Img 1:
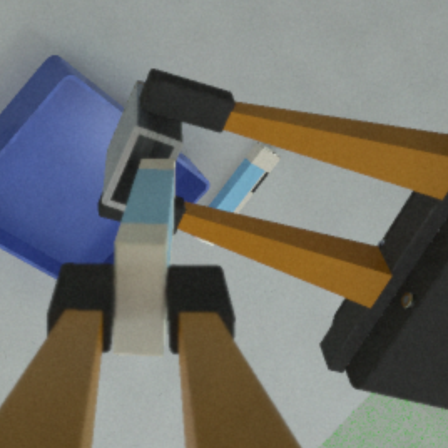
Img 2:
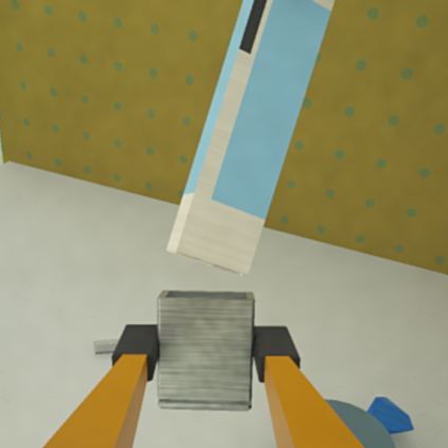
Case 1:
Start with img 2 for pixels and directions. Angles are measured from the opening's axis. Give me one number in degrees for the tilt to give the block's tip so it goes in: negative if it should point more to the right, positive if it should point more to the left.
-17°
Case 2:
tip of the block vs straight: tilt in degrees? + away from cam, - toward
-9°
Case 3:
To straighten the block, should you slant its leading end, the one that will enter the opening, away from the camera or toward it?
away
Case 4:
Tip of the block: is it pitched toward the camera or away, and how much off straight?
Toward, 9°
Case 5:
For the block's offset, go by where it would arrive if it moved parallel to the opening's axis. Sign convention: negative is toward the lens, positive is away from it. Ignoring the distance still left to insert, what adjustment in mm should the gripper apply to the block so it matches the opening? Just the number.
4
